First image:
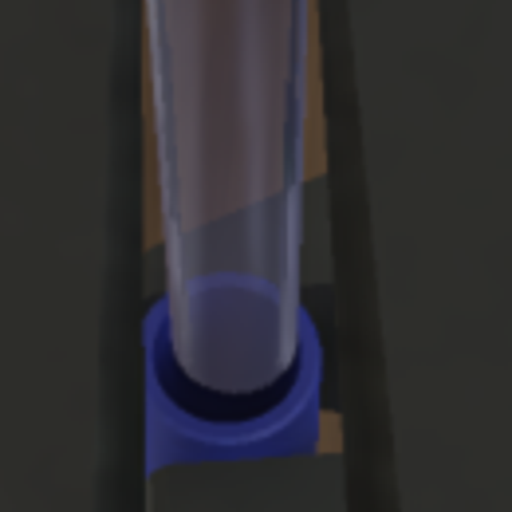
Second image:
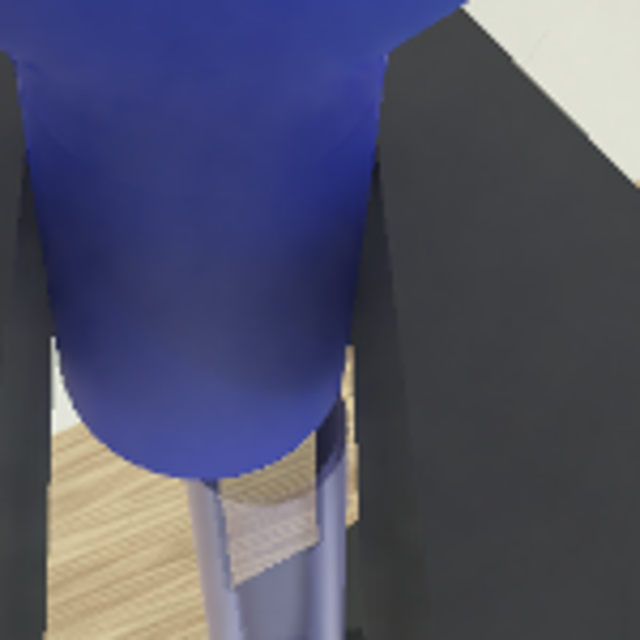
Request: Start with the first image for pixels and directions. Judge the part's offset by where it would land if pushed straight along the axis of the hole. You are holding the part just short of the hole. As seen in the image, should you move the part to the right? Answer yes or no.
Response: No
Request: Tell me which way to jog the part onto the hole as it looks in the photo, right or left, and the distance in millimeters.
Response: Left, 1 millimeter
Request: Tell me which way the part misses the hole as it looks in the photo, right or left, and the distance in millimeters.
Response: Right, 1 millimeter
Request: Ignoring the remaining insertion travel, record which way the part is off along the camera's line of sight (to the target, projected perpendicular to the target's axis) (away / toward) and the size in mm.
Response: Toward, 3 mm
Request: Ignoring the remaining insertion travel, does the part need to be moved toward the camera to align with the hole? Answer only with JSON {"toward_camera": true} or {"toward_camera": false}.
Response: {"toward_camera": false}
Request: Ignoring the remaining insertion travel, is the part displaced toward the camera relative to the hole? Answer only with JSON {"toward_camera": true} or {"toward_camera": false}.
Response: {"toward_camera": true}
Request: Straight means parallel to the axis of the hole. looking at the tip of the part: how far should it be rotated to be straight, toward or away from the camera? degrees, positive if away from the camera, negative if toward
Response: -2.5°
